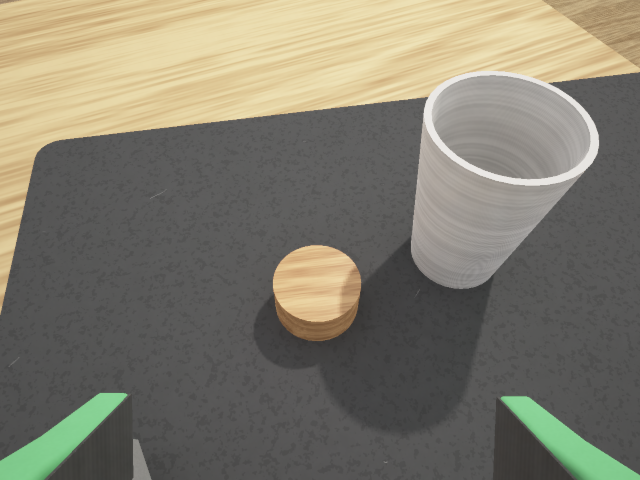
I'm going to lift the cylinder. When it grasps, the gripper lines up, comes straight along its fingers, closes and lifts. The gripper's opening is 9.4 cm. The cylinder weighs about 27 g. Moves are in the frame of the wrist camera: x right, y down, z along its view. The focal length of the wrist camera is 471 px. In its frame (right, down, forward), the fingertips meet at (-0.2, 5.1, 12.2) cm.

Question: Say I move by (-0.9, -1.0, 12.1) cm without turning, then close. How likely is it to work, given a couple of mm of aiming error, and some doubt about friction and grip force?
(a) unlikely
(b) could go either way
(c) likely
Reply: a

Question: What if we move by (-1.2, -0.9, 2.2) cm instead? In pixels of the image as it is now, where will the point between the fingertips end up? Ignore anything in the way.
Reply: (276, 378)

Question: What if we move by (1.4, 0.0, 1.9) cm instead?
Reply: (362, 410)

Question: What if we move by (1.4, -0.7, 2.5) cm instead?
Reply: (361, 381)

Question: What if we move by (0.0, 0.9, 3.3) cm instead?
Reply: (315, 421)
